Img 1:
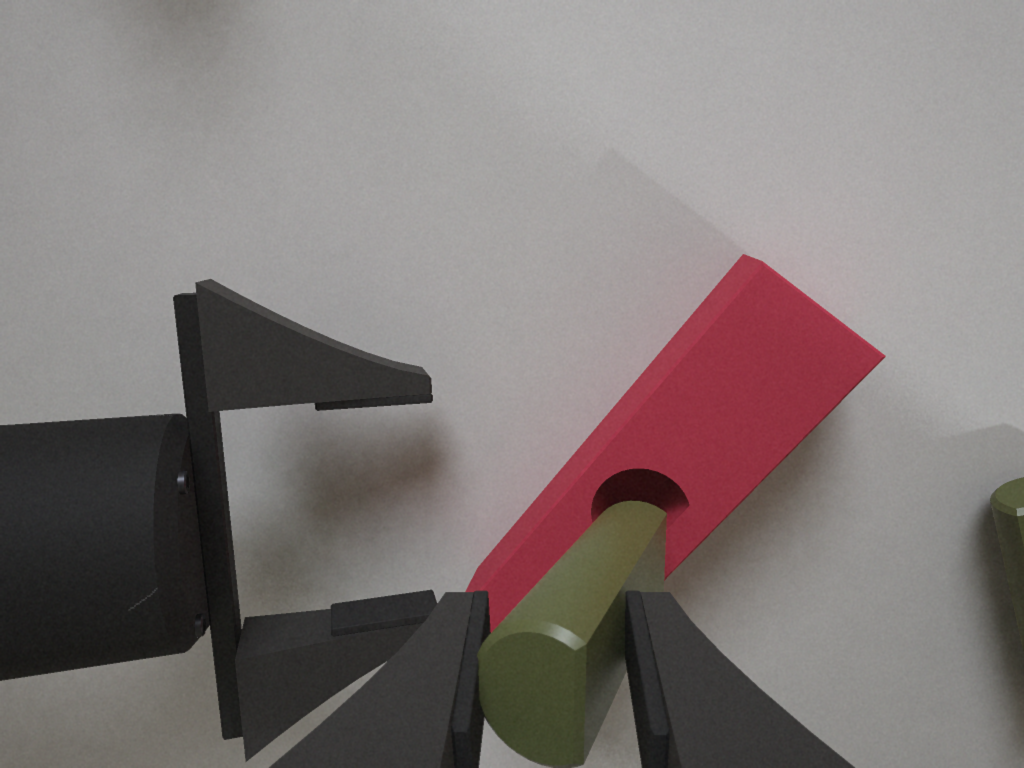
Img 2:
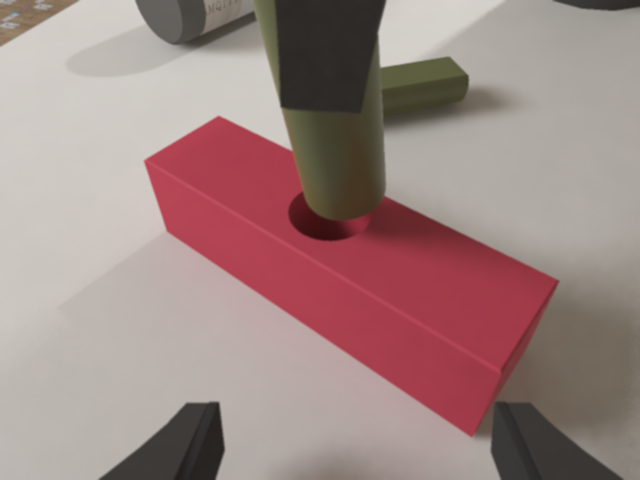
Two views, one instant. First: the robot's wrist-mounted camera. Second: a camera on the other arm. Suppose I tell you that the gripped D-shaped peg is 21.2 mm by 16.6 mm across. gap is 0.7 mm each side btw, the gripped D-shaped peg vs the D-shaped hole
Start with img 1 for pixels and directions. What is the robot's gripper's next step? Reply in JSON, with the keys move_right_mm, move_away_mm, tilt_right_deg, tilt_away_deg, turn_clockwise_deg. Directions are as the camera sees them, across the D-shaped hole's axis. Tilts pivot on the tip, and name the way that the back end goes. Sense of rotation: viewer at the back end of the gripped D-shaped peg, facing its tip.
{"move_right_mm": 0.1, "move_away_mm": -4.0, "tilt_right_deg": 11, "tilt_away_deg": 7, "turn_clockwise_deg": 38}

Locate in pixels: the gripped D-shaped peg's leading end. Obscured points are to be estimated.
[638, 546]

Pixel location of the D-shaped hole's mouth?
[640, 514]

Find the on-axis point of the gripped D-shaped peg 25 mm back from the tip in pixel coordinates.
[609, 591]

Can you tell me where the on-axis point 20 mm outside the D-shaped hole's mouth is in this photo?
[638, 556]

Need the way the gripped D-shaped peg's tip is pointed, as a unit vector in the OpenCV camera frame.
[0.39, -0.11, 0.91]

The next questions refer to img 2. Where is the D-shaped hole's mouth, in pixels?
[329, 211]

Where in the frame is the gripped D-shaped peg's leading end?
[345, 189]

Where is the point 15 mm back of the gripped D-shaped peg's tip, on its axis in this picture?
[338, 150]

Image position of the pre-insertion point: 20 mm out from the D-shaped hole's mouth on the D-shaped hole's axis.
[329, 150]

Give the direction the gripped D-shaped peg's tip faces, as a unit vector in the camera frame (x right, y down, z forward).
[0.14, 0.54, 0.83]

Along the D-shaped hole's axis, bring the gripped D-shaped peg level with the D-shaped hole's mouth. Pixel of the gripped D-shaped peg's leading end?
[344, 211]

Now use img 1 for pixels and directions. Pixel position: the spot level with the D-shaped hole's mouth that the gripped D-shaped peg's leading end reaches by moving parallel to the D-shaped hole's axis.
[639, 530]

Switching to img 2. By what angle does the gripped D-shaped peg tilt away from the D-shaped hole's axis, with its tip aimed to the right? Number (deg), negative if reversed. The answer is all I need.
7
